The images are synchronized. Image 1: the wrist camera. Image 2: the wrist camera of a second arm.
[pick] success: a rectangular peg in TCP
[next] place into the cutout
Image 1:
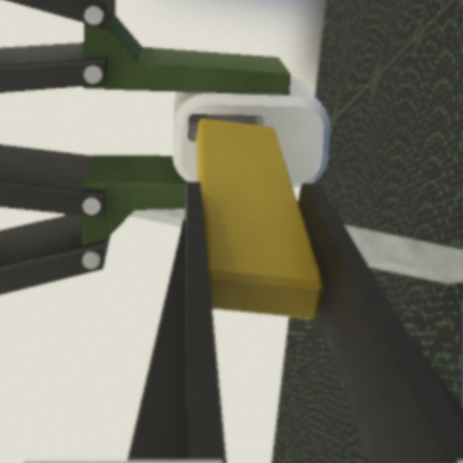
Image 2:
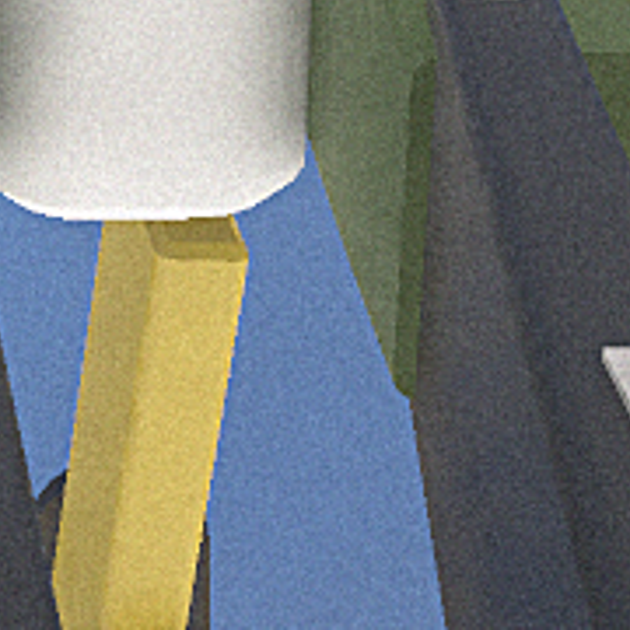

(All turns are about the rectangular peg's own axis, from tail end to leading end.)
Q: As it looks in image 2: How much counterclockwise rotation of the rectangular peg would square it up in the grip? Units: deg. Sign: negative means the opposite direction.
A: -6
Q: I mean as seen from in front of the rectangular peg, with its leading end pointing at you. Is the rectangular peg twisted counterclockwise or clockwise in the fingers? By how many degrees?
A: counterclockwise, 6°
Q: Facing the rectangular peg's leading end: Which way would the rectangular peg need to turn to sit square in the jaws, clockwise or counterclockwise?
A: clockwise
